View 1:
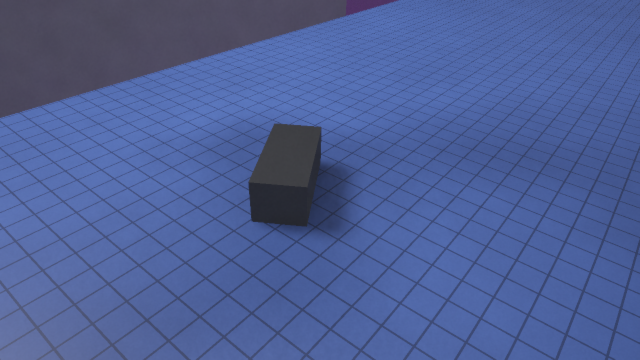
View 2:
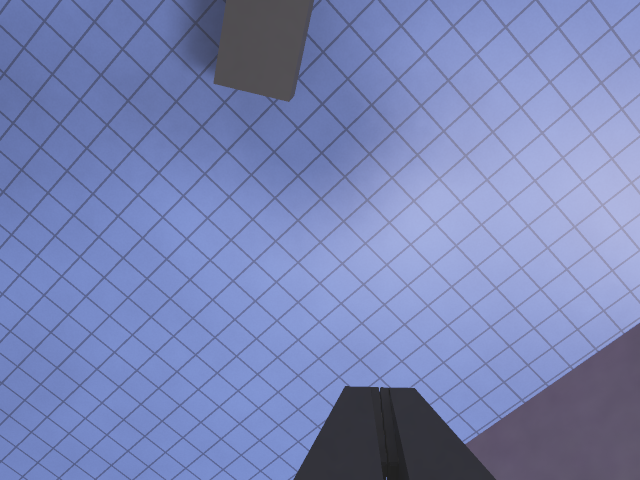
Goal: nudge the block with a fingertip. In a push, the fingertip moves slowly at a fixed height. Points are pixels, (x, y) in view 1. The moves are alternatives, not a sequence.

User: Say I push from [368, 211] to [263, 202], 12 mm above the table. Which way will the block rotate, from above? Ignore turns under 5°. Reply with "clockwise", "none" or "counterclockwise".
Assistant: clockwise

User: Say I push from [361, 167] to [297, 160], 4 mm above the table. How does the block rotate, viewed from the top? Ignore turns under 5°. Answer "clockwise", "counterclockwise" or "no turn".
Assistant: counterclockwise

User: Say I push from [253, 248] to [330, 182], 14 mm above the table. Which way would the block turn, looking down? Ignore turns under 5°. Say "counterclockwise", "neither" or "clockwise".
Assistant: counterclockwise

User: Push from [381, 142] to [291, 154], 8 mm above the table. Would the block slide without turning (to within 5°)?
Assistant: No.

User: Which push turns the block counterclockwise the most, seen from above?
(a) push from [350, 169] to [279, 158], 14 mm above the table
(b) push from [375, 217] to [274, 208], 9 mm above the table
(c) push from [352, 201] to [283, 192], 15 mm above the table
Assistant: (a)

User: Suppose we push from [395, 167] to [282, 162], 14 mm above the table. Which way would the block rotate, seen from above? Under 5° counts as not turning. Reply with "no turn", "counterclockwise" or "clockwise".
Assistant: counterclockwise
